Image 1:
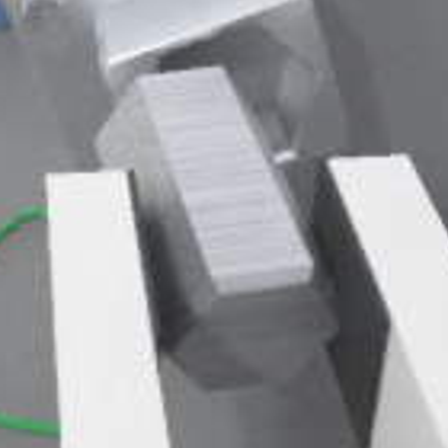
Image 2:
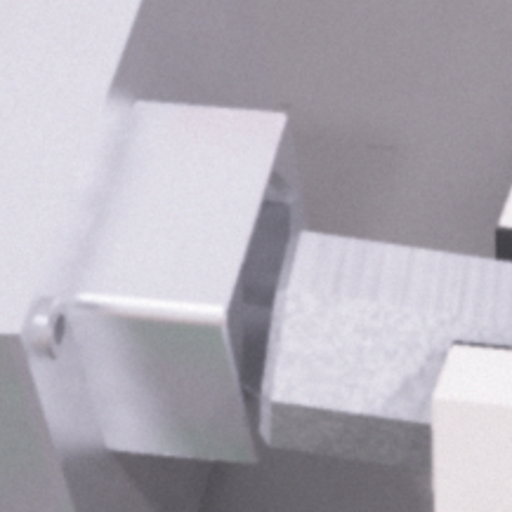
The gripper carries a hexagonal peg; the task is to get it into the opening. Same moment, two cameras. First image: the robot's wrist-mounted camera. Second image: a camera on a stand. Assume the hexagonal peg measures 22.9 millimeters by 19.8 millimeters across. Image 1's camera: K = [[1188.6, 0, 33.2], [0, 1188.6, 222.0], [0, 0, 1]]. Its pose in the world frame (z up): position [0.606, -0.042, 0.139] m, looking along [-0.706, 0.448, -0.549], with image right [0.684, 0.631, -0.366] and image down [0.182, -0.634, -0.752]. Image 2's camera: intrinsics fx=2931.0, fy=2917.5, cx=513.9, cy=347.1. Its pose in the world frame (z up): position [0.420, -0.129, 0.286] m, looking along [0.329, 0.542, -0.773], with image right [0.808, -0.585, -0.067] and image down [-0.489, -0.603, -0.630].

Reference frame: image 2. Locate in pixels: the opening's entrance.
[273, 289]

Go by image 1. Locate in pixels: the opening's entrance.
[228, 107]

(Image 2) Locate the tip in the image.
[273, 337]

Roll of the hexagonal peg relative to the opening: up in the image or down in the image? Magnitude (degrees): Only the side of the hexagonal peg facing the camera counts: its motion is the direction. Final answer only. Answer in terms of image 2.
Up, 19°

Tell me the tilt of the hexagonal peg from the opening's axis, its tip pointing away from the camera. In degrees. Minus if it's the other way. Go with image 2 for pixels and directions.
-11

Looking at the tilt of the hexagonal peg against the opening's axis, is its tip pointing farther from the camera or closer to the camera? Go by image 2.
Closer

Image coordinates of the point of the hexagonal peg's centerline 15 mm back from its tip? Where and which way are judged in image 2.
[416, 358]

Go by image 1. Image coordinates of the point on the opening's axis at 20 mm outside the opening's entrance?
[253, 187]

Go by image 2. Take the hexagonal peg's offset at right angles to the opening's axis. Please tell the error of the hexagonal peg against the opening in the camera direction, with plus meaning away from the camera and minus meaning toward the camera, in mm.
-6.1 mm

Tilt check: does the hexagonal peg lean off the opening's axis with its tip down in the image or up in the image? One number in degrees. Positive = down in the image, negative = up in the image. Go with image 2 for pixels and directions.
-3

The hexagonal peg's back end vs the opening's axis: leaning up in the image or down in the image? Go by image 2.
Down

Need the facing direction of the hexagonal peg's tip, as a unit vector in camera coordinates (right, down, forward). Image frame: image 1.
[-0.16, -0.69, 0.71]

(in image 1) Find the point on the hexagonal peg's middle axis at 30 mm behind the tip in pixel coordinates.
[234, 279]

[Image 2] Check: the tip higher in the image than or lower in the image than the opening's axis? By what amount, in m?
Lower, 0.0050 m

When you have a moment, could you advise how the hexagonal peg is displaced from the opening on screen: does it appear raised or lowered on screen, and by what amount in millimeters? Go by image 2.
Lowered, 5.0 mm

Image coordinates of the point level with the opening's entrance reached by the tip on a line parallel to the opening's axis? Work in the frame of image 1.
[172, 115]

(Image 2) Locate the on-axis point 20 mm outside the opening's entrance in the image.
[456, 306]

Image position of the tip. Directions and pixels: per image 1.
[173, 123]

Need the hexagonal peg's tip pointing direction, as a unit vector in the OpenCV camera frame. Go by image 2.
[-0.99, -0.15, -0.03]

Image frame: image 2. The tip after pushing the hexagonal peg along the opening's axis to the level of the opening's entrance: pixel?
[254, 335]
